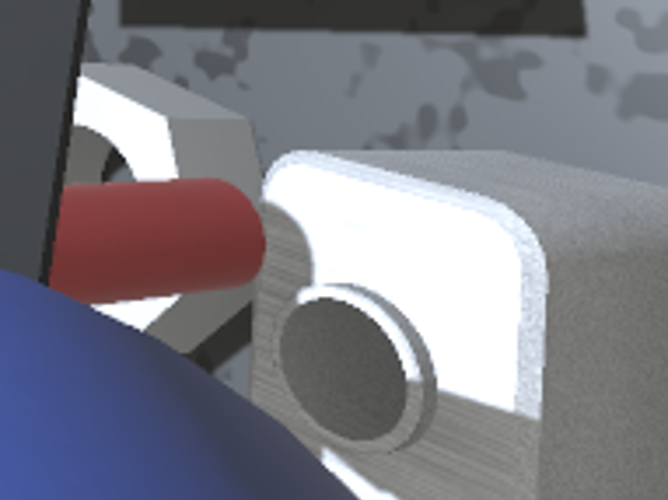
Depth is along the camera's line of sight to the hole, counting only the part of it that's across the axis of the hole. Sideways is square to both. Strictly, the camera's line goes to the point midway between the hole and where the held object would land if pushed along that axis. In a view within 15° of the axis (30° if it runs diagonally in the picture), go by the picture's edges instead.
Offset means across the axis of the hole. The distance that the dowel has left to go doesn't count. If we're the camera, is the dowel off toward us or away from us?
away from us
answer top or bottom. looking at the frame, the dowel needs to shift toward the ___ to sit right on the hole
bottom
